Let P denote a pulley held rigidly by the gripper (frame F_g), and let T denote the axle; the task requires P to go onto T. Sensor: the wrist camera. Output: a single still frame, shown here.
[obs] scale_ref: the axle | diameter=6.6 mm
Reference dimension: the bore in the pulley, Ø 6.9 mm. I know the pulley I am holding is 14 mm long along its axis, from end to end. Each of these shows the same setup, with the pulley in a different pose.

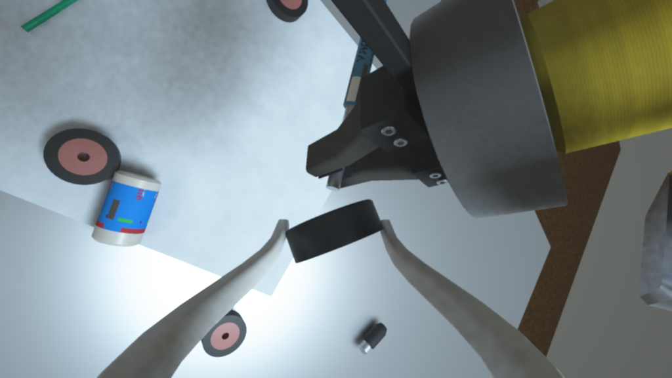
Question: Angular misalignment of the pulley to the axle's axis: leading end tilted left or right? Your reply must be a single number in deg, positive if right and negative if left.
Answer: -34
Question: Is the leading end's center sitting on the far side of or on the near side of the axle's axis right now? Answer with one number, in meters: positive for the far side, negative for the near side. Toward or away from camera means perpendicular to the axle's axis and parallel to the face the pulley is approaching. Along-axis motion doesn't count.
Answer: 0.0004

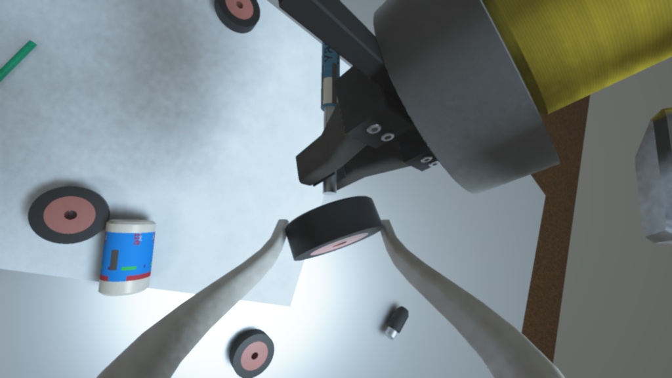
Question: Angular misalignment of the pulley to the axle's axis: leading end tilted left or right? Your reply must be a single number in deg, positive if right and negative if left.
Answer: -20
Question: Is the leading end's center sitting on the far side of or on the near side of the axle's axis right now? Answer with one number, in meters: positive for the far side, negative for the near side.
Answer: 0.0001

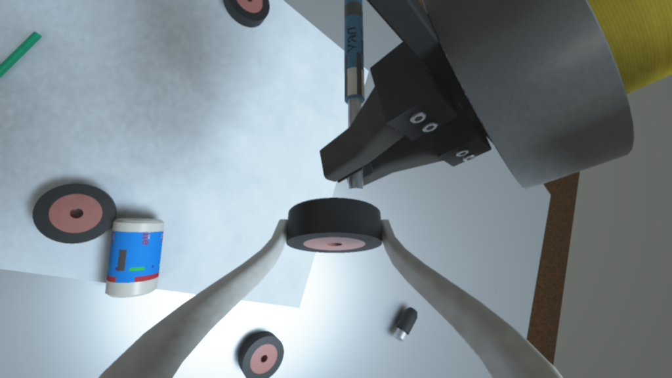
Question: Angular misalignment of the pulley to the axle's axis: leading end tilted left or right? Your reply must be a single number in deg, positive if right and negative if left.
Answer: 0
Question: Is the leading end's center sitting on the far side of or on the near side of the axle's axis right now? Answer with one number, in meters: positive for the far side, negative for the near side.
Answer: 0.0079

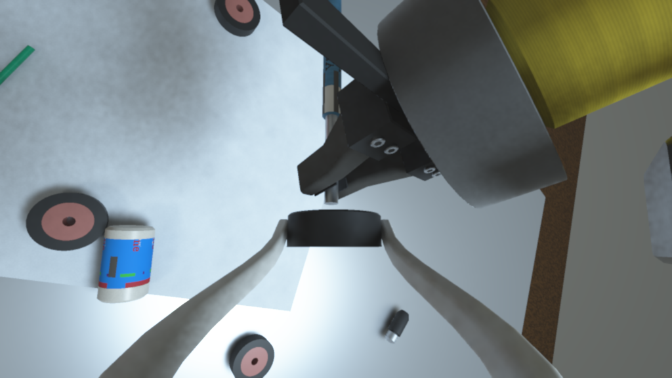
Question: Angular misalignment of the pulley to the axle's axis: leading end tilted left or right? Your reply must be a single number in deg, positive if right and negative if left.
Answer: 0

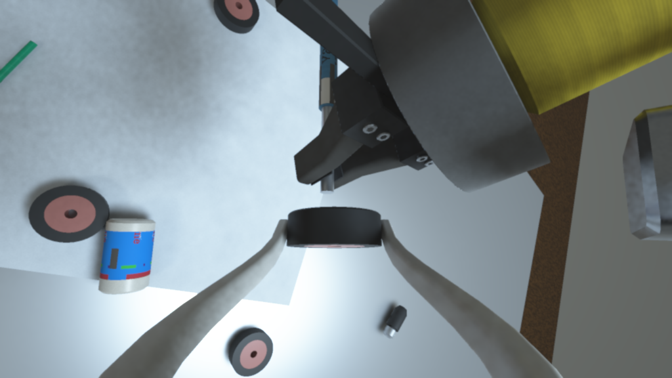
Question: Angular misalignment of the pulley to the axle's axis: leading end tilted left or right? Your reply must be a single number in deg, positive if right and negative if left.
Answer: 0
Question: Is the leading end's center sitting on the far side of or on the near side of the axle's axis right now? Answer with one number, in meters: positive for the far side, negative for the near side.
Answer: -0.0021

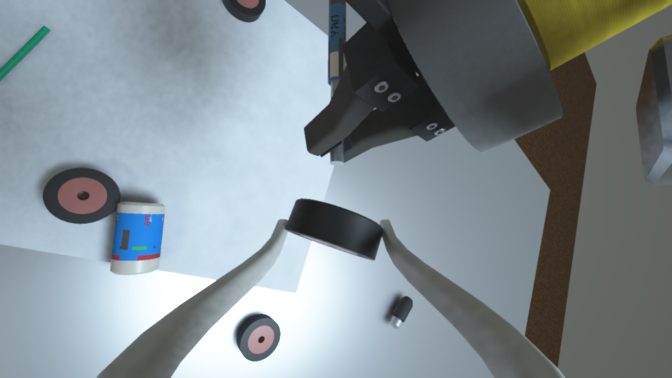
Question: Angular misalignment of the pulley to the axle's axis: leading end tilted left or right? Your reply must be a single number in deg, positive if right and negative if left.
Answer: 19
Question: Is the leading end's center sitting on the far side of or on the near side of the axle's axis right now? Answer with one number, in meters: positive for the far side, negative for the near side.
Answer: 0.0002
